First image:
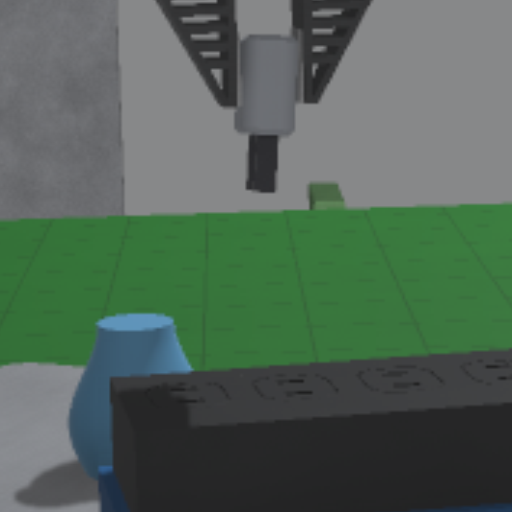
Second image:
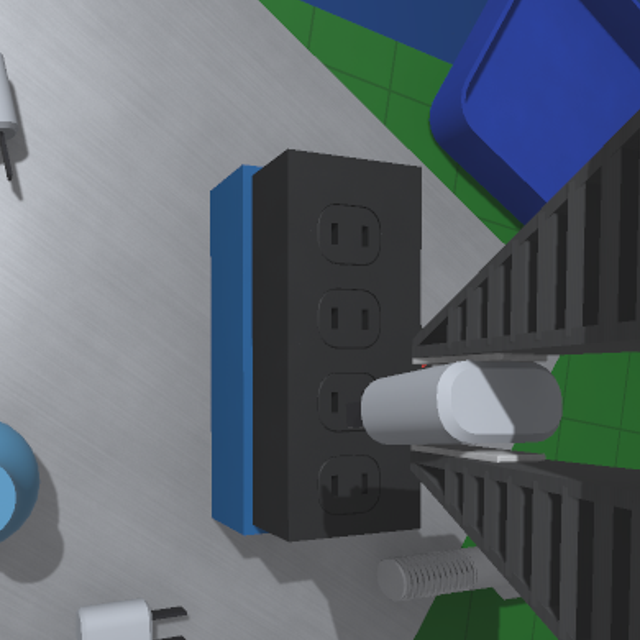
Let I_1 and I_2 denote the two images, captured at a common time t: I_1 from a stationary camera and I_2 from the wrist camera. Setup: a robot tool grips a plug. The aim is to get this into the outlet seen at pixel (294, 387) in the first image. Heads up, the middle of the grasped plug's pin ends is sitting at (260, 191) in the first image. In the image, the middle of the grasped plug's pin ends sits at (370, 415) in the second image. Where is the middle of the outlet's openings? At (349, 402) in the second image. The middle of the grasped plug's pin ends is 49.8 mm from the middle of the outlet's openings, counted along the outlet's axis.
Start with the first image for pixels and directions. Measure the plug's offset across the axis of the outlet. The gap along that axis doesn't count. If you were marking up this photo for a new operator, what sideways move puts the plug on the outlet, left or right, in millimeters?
Right, 7 mm
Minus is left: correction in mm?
7 mm
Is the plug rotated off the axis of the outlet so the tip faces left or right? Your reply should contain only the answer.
Left
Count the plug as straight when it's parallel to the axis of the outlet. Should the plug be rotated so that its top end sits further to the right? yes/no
no
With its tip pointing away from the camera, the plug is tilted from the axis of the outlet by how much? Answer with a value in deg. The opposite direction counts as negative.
-8
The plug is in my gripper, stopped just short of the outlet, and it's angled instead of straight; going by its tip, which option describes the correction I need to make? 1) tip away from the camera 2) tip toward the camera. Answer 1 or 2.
1
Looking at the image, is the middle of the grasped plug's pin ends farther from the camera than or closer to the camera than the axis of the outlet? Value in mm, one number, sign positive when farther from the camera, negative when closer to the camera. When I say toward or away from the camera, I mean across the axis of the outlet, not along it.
30
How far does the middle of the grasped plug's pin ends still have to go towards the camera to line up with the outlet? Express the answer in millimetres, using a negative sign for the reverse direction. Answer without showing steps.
30
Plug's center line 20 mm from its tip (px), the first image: (264, 122)
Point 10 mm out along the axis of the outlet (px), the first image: (293, 351)
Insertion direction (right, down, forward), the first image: [0.04, 1.00, 0.02]
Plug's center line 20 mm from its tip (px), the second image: (419, 410)
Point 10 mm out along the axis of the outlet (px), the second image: (368, 402)
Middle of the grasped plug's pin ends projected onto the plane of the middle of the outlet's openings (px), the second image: (274, 408)
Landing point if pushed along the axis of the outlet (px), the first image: (267, 361)
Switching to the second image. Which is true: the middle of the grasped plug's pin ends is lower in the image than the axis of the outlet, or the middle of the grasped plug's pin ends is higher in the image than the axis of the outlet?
Lower
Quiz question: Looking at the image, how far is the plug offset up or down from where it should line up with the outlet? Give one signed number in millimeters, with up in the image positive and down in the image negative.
-4 mm
